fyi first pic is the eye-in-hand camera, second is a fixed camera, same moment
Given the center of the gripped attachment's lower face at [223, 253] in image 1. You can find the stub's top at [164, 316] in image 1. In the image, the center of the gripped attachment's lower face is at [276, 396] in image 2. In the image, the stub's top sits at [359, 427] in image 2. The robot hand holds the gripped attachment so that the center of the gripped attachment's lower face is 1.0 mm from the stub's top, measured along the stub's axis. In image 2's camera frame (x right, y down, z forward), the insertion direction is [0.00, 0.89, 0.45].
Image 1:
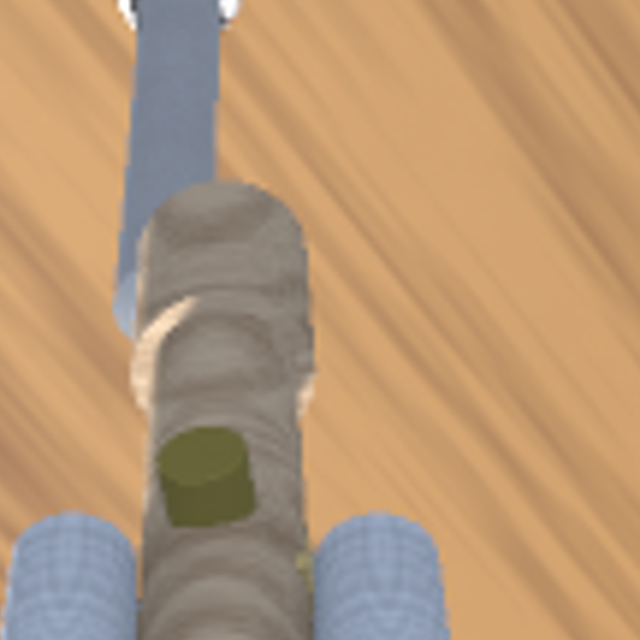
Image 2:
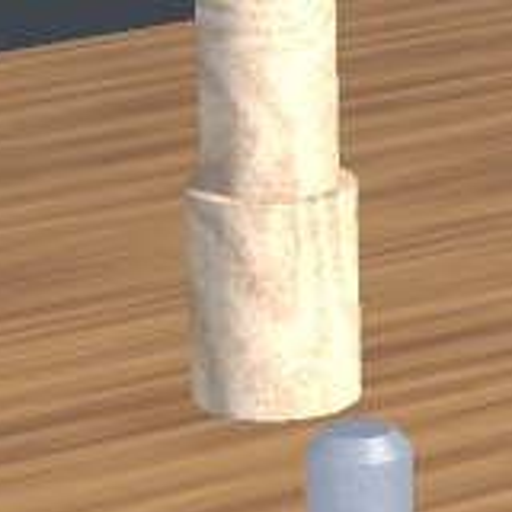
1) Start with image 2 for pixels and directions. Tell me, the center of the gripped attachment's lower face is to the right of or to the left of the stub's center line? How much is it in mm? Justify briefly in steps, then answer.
Leading end at [276, 396], stub at [359, 427]
Gap along the axis ≈ 1.0 mm
Pushed straight on, it lands at [276, 408]
Its miss has a component of 82.8 px to the left
Scale that way ≈ 12.38 px/mm
Offset = 82.8 / 12.38 = 6.7 mm
Answer: 6.7 mm left
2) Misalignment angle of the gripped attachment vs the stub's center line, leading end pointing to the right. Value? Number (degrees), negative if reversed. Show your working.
Leading end at [276, 396]
20 mm back along its center line: [269, 153]
If it were straight, that would be at [273, 153]
The difference has a component of 4.5 px to the left
At about 12.69 px/mm, that's 4.5 / 12.69 = 0.4 mm
Its back end leans asin(0.4 / 20) = 1° that way, so its leading end points to the right
Answer: +1
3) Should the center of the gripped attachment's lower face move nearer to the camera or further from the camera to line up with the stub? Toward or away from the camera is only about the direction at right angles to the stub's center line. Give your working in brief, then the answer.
Image 2: leading end at [276, 396], stub at [359, 427]
Image 1: leading end at [223, 253], stub at [164, 316]
Let g be the gap along the axis, d the offset away from image 2's camera, and s the offset to the right in image 2
s ≈ -6.7 mm
In image 2 it looks 2.5 mm out along the axis: 0.95 g + 0.32 d = 2.5
In image 1 it looks 4.5 mm across the axis (right is positive): 1.0 d + 0.04 s = 4.5
Solving: g = 1.0 mm, d = 4.8 mm
Answer: nearer
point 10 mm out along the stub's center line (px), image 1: [161, 386]
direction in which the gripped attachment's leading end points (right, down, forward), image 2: [0.02, 0.89, 0.45]
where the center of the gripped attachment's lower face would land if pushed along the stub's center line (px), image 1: [223, 246]
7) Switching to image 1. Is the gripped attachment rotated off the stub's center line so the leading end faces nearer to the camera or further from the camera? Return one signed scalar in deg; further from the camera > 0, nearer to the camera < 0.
+1
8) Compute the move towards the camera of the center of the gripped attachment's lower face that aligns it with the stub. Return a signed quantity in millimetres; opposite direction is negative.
-6.8
